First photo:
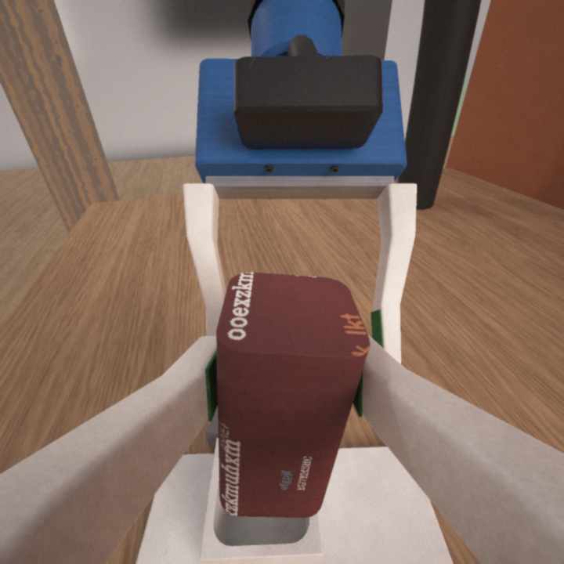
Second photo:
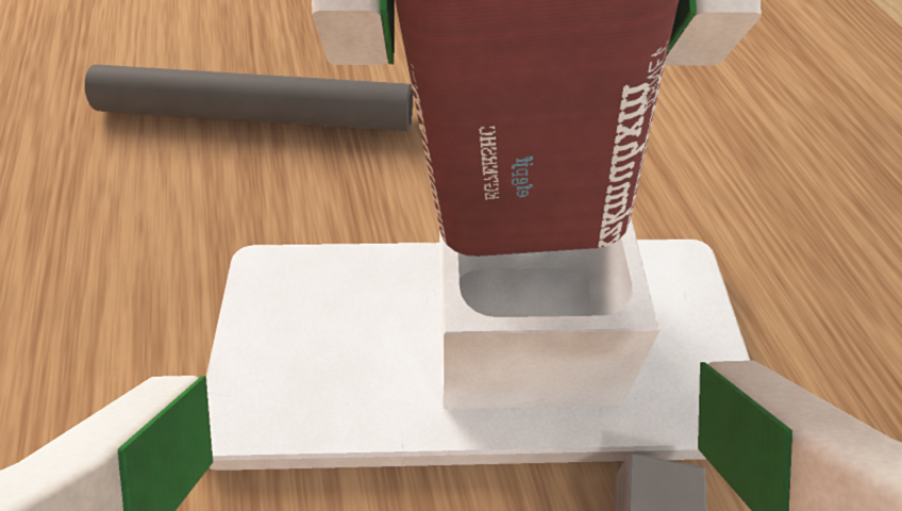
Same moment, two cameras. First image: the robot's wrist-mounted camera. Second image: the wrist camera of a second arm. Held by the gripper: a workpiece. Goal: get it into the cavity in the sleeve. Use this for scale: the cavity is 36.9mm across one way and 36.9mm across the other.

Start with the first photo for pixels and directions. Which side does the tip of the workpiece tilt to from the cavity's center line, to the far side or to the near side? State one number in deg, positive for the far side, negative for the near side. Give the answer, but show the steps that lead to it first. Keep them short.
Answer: If it were straight, the workpiece would be seen about 25° from end-on
It's seen about 30° from end-on
Its top leans 30 - 25 = 5° to the far side, so its tip points to the near side
So: -5

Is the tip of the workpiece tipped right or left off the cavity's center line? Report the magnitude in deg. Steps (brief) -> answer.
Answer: Tip at [272, 462]
50 mm back along its center line: [284, 363]
If it were straight, that would be at [265, 374]
The difference has a component of 21.3 px right
At about 3.5 px/mm, that's 21.3 / 3.5 = 6.1 mm
Its top leans asin(6.1 / 50) = 7° that way, so its tip points left
So: Left, 7 deg
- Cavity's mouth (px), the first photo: [262, 488]
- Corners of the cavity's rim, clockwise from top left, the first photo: [223, 445], [303, 441], [311, 542], [210, 547]
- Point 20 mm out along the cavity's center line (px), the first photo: [259, 464]
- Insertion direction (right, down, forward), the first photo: [0.02, 0.82, 0.57]
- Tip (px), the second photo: [528, 177]
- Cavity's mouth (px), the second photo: [540, 246]
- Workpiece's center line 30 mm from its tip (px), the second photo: [528, 57]
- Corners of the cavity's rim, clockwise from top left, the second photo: [454, 186], [608, 184], [639, 315], [460, 318]
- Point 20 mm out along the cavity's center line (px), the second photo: [552, 183]
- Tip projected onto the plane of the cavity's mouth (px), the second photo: [518, 245]
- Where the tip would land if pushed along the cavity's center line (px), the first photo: [274, 488]

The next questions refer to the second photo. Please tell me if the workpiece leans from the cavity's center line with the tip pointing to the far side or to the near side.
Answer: Far side

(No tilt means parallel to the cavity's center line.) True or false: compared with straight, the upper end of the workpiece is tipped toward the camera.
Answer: True
